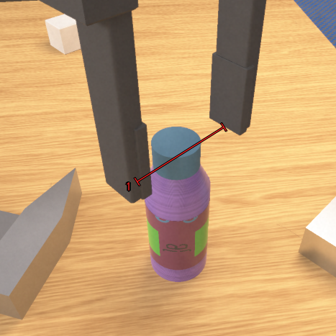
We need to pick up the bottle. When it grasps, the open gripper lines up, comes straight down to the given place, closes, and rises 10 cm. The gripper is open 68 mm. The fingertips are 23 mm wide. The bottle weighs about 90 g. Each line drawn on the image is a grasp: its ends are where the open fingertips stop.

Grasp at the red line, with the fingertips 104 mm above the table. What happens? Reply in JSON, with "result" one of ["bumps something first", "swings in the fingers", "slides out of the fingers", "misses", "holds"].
{"result": "holds"}
